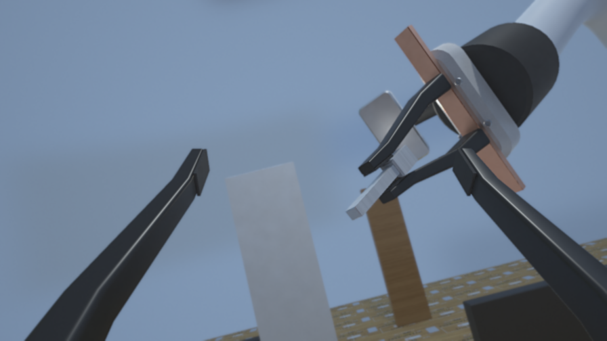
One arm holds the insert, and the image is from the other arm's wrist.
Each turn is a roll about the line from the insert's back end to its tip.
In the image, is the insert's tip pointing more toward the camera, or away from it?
Toward
